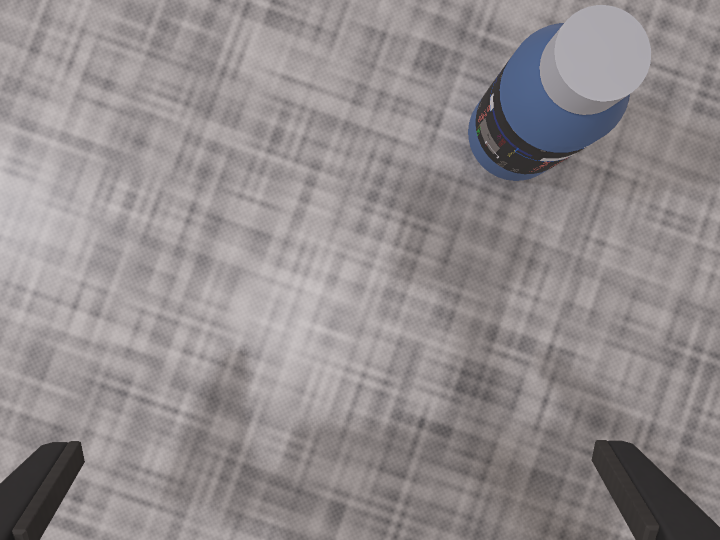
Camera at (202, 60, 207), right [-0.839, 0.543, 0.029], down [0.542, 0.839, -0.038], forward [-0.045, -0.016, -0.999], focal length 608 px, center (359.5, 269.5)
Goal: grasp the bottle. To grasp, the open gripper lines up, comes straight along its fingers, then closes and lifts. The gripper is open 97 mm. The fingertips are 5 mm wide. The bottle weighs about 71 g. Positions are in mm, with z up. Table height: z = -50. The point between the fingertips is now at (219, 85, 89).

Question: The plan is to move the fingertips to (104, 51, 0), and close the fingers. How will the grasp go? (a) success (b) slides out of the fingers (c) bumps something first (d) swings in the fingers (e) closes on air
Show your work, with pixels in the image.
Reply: Open fingertips: (427, 116) and (705, 120)
Their height above the table: 50 mm
Way in: clear.
The fingers overlap it by 21 mm from their tips.
Width at the pads: 38 mm
Once gripped, the pads press on it about 20° from head-on.
Weight: about 71 g
Center of mass: (546, 105)
The pads can hold that.
Answer: a

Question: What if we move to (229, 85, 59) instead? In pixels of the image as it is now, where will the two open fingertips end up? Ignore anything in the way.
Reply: (99, 442) and (505, 441)

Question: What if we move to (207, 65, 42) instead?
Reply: (156, 319) and (515, 320)

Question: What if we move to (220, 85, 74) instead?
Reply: (108, 436) and (557, 435)

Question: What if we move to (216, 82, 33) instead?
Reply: (172, 385) and (515, 385)
